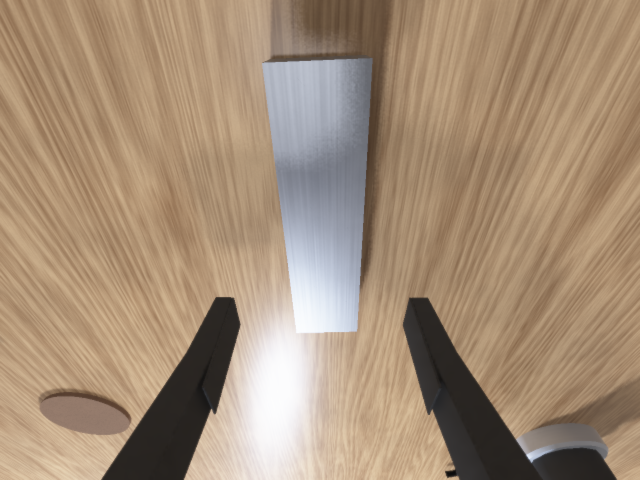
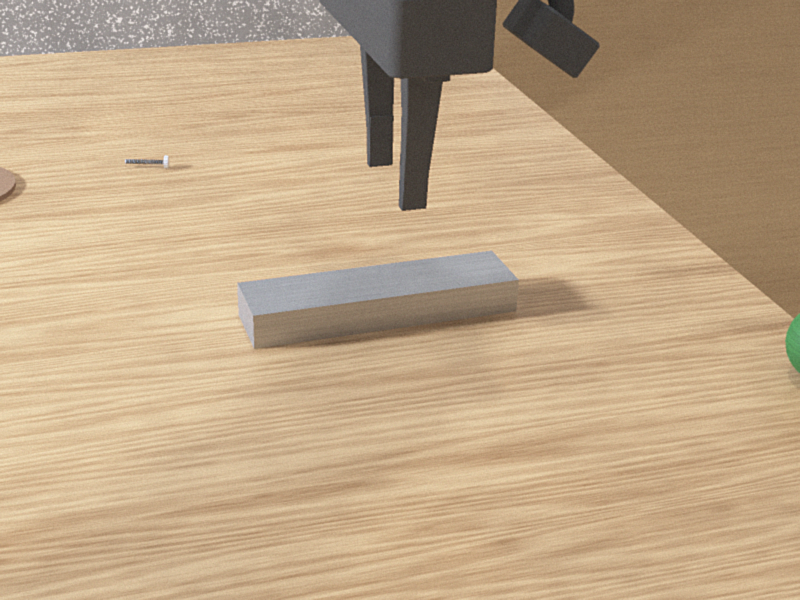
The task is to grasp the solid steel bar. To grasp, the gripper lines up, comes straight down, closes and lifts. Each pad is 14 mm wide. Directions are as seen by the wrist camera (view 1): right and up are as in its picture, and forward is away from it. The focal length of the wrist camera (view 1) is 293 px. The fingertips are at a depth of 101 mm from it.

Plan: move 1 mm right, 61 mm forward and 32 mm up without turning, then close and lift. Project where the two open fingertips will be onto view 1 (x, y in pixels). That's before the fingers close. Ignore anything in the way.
[269, 226] and [374, 226]

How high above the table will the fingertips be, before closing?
12 mm

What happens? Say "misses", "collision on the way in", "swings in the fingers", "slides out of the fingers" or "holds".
holds

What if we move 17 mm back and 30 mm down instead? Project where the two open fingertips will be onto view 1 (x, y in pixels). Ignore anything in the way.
[221, 429] and [422, 429]

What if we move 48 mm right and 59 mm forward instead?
[355, 285] and [461, 285]

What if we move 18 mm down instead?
[237, 364] and [405, 364]

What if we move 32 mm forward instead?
[257, 294] and [385, 294]

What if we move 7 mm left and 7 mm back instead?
[208, 315] and [389, 315]

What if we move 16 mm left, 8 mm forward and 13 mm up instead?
[201, 272] and [357, 272]
